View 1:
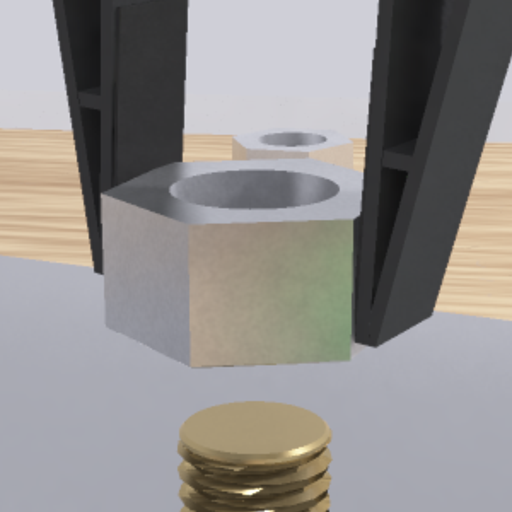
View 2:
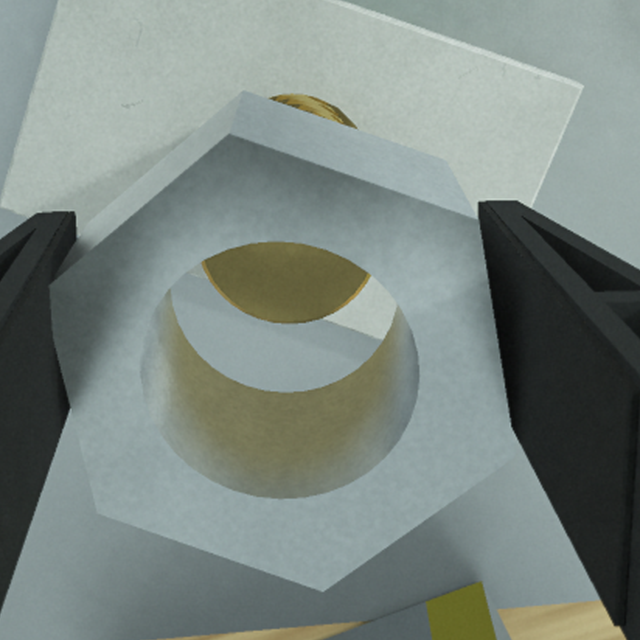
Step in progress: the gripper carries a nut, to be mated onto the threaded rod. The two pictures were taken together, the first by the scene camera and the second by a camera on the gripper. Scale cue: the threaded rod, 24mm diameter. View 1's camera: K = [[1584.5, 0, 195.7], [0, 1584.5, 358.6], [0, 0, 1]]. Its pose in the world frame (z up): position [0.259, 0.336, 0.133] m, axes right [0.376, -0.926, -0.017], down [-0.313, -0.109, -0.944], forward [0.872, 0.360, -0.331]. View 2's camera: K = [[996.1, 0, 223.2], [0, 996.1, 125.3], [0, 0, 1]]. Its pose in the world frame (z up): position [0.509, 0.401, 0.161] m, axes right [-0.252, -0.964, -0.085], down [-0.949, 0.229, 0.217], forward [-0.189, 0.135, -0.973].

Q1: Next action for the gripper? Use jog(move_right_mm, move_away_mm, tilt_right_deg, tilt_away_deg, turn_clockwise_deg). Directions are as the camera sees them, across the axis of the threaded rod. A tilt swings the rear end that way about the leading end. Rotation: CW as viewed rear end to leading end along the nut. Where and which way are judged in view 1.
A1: jog(-0.1, -0.3, 0, 0, 0)
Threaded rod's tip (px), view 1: (254, 426)
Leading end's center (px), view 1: (254, 322)
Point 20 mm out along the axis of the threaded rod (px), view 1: (253, 301)
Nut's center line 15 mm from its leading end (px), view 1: (254, 224)
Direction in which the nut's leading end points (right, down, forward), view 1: [0.01, 0.94, 0.33]
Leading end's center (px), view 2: (283, 287)
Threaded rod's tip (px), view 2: (287, 240)
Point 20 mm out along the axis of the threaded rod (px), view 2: (283, 302)
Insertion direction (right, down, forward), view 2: [0.08, -0.22, 0.97]
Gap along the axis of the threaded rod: 17 mm
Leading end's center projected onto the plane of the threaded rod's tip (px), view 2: (286, 237)
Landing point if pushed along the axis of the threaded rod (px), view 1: (255, 425)
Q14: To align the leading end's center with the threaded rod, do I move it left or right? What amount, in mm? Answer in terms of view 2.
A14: 0 mm
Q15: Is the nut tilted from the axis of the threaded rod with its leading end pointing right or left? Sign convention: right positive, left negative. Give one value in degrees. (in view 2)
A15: 0
